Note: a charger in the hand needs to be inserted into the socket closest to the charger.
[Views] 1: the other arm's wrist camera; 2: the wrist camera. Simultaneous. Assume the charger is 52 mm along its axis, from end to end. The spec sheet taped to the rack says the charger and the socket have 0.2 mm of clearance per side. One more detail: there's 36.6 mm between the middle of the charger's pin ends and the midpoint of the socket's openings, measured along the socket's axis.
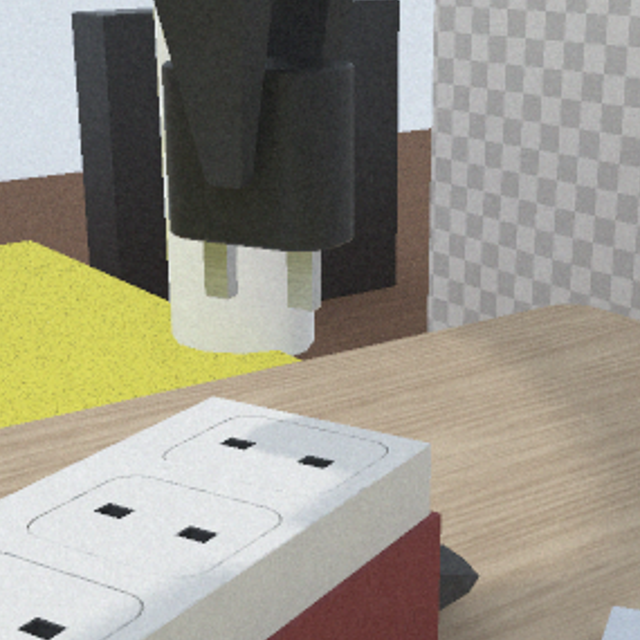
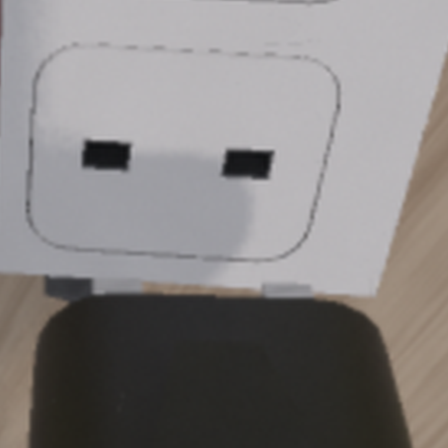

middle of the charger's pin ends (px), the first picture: (262, 302)
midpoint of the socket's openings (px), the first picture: (276, 452)
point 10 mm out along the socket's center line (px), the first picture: (275, 412)
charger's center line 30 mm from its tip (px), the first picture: (258, 168)
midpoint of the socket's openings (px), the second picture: (176, 159)
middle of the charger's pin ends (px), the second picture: (200, 290)
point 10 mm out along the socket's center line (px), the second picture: (179, 194)
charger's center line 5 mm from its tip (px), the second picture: (202, 313)
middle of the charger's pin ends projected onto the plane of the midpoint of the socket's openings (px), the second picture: (187, 148)
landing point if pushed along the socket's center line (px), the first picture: (266, 454)
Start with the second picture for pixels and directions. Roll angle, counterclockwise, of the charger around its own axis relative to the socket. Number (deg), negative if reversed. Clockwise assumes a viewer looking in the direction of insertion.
+2
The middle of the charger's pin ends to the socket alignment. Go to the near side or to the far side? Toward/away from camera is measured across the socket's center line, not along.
far side
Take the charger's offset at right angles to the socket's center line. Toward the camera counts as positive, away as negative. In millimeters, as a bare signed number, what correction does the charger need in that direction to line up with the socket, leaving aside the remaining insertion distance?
-2
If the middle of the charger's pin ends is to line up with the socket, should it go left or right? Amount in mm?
left, 2 mm
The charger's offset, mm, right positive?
2 mm
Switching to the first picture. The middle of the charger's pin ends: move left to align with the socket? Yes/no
no
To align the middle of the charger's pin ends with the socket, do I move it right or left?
right
